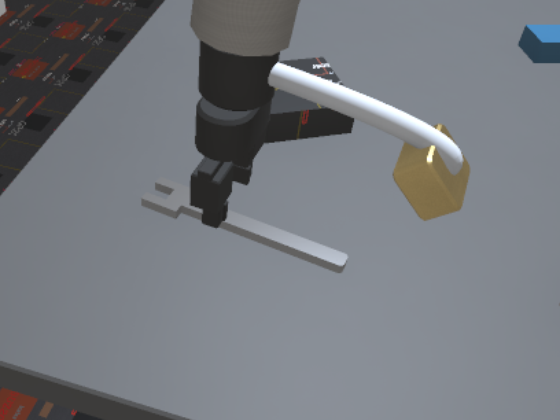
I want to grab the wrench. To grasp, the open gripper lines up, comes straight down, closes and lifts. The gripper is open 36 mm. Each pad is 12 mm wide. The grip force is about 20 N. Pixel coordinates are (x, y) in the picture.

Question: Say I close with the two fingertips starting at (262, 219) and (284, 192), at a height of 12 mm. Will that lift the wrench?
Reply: No
